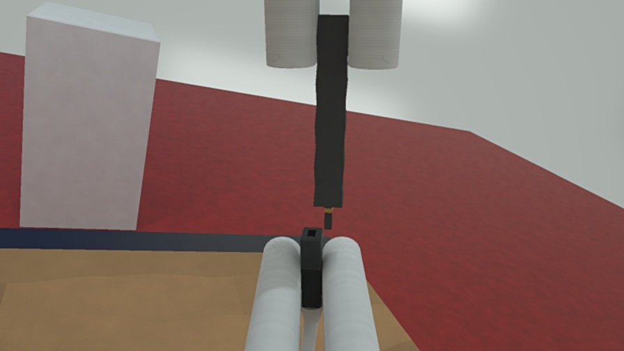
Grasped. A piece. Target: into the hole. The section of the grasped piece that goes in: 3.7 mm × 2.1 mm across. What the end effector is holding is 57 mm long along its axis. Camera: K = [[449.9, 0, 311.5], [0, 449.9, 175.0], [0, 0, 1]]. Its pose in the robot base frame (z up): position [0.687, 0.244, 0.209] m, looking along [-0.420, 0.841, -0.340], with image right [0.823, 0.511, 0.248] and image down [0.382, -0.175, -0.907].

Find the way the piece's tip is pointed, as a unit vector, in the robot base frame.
[0.23, 0.07, -0.97]
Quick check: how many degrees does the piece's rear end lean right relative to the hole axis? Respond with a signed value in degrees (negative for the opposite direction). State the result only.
1
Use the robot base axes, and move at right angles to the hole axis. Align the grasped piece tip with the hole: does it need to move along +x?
no
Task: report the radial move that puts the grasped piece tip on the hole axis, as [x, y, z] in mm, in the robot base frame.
[-4.1, -1.9, -1.1]
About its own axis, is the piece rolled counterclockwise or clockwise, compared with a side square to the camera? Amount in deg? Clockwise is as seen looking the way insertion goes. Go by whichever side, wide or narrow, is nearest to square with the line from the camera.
Unclear from this view: probably between 34° clockwise and 3° counterclockwise. I'd look again from closer, or from another side.
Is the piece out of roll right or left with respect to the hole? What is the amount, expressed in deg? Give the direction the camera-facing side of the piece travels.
Can't tell exactly from this view: probably between 17° left and 20° right. I'd look again from closer, or from another side.
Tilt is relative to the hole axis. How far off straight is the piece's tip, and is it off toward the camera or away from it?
5°, toward the camera
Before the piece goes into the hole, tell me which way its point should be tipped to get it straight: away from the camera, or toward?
Away
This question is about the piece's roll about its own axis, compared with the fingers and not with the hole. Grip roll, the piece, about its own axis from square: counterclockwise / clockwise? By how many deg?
Can't tell exactly from this view: somewhere between 14° clockwise and 23° counterclockwise. A closer look or another angle would help.
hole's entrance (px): (311, 232)
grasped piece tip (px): (328, 227)
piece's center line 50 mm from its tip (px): (333, 43)
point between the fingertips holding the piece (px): (332, 62)
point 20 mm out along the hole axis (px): (311, 167)
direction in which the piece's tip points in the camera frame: [-0.02, 0.96, 0.30]
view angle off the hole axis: 61°
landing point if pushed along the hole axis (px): (328, 233)
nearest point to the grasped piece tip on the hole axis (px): (311, 226)
